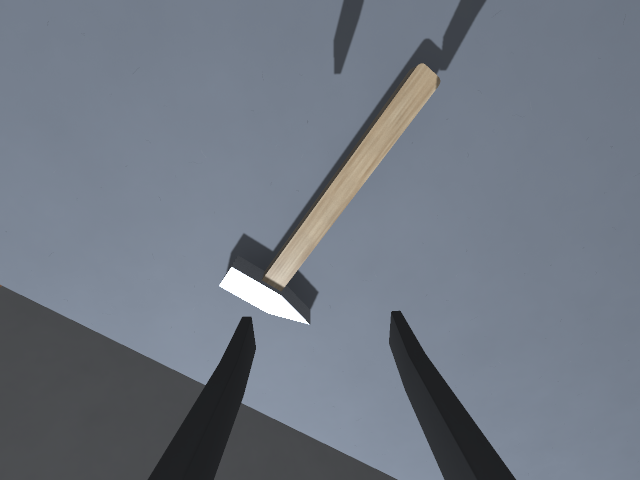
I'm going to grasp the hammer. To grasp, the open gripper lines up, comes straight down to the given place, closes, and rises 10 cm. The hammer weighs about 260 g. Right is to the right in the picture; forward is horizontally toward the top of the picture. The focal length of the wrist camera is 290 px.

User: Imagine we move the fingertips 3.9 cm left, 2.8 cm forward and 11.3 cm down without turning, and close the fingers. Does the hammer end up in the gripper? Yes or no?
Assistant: No

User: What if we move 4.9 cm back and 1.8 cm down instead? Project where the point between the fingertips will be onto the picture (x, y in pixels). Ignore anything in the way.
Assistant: (321, 379)

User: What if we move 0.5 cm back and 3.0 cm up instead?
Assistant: (324, 397)

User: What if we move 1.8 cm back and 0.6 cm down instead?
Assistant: (321, 352)

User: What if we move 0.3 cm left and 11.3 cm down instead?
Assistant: (314, 238)
